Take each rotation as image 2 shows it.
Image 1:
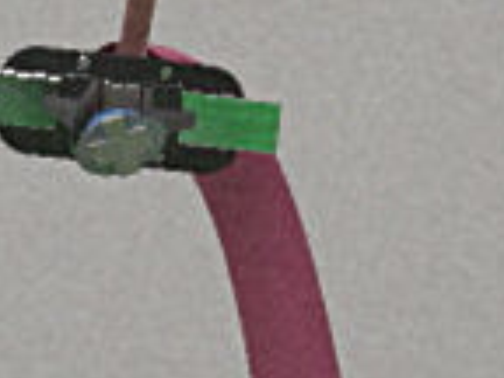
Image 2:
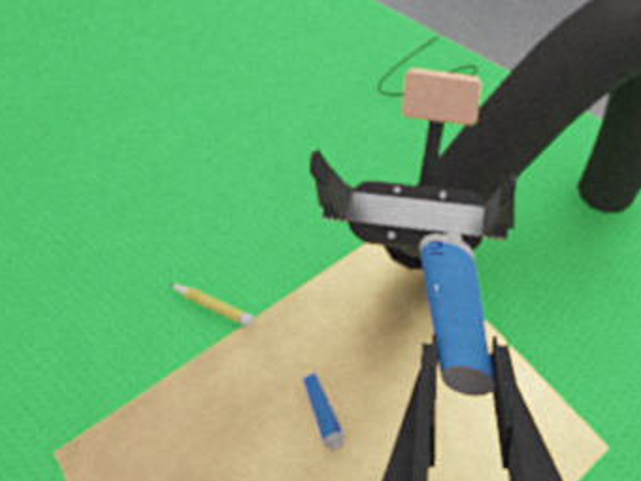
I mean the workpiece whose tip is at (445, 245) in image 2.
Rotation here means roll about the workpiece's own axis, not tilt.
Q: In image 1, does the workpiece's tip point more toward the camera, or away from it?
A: toward
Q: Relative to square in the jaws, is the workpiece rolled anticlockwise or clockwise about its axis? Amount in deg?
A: 25 degrees clockwise
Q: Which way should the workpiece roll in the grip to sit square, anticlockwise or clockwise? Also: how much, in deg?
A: 25 degrees anticlockwise
